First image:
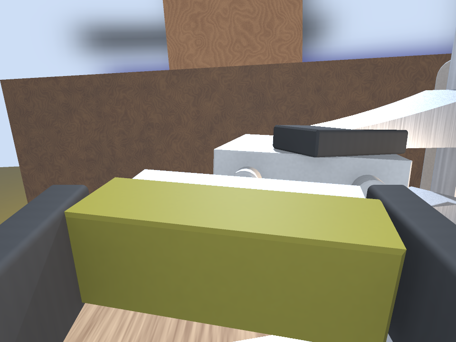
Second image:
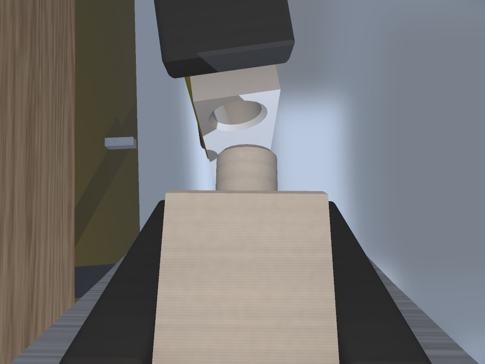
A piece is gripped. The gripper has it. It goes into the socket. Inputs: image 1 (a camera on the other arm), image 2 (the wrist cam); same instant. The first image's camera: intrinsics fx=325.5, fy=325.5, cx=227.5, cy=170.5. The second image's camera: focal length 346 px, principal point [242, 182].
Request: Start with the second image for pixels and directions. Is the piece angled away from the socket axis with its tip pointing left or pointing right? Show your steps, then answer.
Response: Tip at [246, 187]
20 mm back along its center line: [245, 312]
If it were straight, that would be at [267, 311]
The difference has a component of 21.6 px left
At about 6.54 px/mm, that's 21.6 / 6.54 = 3.3 mm
Its rear end leans asin(3.3 / 20) = 9° that way, so its tip points right
=> right
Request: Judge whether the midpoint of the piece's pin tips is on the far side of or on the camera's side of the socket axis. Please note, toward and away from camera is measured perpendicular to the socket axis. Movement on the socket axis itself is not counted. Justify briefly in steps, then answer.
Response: The second image: tip at [246, 187], socket at [239, 150]
The first image: tip at [306, 191], socket at [244, 207]
Let g be the gap along the axis, d the offset away from the second image's camera, and s the offset to the right in the second image
s ≈ 0.2 mm
In the second image it looks 6.3 mm out along the axis: 0.92 g + 0.39 d = 6.3
In the first image it looks 12.3 mm across the axis (right is positive): -0.97 d - 0.25 s = 12.3
Solving: g = 12.2 mm, d = -12.7 mm
=> camera's side
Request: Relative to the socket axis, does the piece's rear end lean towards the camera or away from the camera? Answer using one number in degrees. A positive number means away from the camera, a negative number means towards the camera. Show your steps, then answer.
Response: If it were straight, the piece would be seen about 73° from end-on
It's seen about 73° from end-on
Its rear end leans 73 - 73 = 0°
=> 0
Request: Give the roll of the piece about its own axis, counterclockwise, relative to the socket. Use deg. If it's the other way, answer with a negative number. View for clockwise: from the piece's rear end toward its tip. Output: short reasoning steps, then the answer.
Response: Across its tip, its midline runs from [224, 187] to [268, 187]
Matched to the socket, that would run from [224, 187] to [268, 187]
So it's rolled about 0°
=> 0
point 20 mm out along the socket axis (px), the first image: [256, 174]
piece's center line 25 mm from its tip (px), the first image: [303, 172]
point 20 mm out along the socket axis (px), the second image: [255, 242]
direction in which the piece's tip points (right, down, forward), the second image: [0.01, -0.95, 0.30]
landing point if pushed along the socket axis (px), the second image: [235, 123]
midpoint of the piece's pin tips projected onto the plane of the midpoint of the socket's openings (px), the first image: [306, 215]
